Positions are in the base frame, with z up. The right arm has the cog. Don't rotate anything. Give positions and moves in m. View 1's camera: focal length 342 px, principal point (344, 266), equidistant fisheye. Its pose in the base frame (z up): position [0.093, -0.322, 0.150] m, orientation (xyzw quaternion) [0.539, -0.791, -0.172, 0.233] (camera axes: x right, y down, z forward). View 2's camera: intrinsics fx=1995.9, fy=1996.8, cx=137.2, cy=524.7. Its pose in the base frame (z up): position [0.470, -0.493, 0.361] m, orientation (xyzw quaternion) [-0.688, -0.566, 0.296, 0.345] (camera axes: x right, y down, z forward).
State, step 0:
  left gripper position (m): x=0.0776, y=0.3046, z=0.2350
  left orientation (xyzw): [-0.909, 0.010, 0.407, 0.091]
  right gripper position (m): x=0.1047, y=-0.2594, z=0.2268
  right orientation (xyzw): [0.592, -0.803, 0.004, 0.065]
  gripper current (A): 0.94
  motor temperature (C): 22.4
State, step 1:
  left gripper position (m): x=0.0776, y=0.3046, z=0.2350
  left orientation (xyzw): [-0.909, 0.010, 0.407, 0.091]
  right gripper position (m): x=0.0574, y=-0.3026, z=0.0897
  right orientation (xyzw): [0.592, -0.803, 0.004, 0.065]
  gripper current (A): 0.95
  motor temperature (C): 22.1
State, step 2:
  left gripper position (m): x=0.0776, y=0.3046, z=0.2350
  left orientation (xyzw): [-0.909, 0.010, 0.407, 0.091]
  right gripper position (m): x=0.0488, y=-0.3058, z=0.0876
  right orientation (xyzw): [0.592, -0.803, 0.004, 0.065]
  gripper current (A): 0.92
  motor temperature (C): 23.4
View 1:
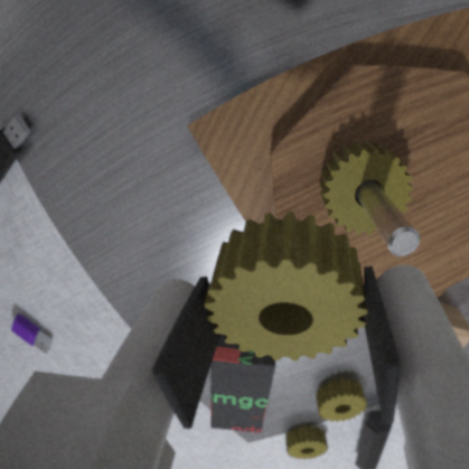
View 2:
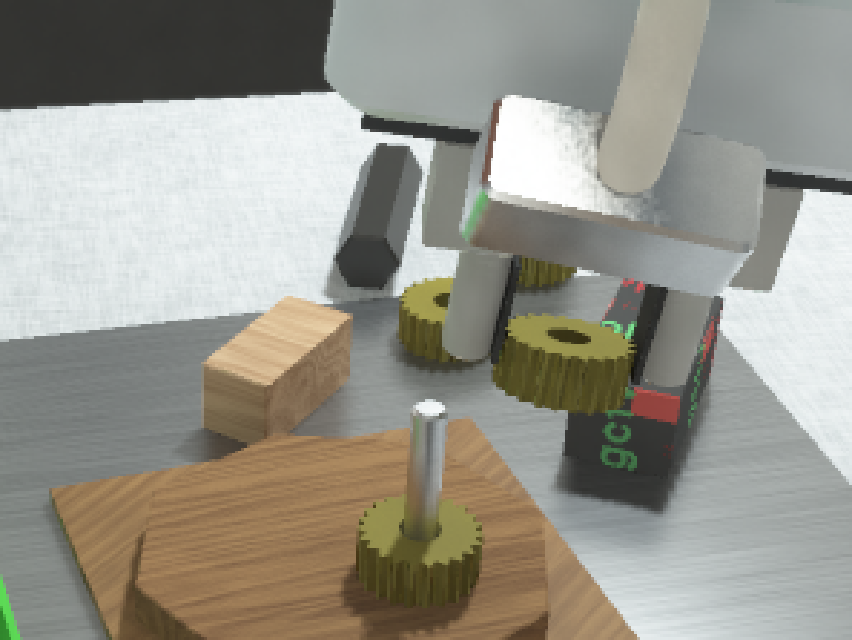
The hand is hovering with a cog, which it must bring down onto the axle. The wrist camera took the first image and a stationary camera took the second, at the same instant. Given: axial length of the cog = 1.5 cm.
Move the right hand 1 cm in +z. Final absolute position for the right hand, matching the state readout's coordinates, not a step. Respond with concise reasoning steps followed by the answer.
Now at x=0.0488, y=-0.3058, z=0.0876
Move by x=0.0000, y=0.0000, z=0.0100
x: 0.0488 + 0.0000 = 0.0488
y: -0.3058 + 0.0000 = -0.3058
z: 0.0876 + 0.0100 = 0.0976
Final answer: x=0.0488, y=-0.3058, z=0.0976
